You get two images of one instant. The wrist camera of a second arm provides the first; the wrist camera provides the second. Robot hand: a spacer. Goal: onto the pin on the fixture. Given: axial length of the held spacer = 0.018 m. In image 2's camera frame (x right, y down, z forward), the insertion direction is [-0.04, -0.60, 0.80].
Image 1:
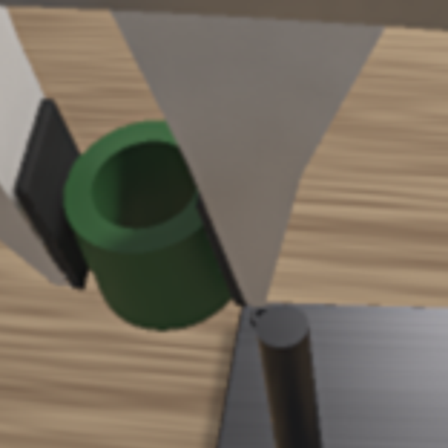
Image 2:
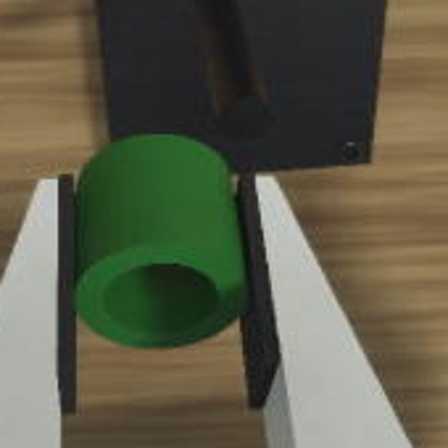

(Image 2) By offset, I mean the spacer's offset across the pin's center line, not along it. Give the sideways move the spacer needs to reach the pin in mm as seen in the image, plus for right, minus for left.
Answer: +13.6 mm
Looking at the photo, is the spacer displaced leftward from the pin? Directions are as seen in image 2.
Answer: Yes
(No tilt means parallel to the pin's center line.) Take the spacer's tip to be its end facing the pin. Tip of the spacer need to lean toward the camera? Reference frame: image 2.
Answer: No
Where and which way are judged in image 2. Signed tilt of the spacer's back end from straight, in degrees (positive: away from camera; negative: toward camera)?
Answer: +9°
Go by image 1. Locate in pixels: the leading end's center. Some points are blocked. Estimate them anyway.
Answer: (172, 266)
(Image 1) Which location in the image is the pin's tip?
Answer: (282, 325)
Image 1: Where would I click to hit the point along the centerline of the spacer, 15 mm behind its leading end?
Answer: (149, 198)
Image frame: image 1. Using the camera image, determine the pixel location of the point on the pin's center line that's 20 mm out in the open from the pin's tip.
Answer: (269, 223)
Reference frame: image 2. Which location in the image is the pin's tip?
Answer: (244, 119)
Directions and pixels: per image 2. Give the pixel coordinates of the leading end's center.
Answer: (154, 189)
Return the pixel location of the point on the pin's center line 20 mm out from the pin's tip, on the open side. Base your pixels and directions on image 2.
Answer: (266, 208)
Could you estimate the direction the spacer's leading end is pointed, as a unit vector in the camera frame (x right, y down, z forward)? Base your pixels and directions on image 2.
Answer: [-0.02, -0.72, 0.70]
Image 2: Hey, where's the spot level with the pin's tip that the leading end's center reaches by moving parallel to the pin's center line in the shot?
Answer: (148, 134)
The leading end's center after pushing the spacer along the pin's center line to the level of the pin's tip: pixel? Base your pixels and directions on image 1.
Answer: (186, 329)
